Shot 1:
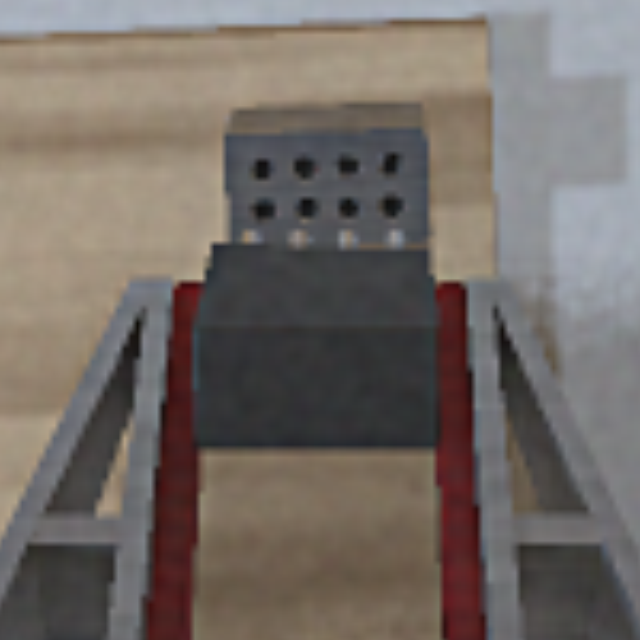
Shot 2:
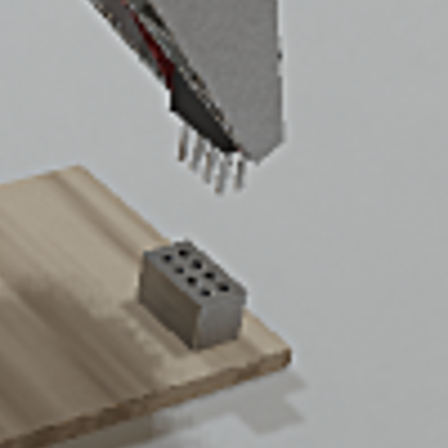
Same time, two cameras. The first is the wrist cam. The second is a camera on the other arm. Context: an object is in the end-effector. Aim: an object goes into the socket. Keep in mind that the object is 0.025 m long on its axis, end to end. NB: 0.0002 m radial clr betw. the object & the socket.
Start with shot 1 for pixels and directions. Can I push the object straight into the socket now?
Not yet. Twist the object 2° anticlockwise, as seen from its back end. Then guide it straight in.
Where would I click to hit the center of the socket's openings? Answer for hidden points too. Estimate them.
[327, 188]
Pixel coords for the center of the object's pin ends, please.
[323, 262]
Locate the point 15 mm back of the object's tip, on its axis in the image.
[319, 336]
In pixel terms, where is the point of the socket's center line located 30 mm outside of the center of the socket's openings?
[319, 314]
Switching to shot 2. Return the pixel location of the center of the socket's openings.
[194, 272]
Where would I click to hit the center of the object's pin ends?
[210, 173]
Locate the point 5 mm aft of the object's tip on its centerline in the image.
[214, 145]
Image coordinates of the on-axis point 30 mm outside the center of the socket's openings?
[220, 108]
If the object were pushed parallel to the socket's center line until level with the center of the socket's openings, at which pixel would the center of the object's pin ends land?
[194, 272]
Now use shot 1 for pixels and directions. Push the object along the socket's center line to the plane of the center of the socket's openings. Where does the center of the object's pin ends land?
[327, 190]
